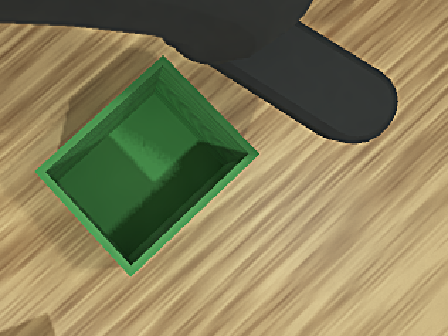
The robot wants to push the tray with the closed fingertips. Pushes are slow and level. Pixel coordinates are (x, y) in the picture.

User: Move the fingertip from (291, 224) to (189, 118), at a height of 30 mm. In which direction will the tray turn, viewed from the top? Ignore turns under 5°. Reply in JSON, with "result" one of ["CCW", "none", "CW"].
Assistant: {"result": "CCW"}
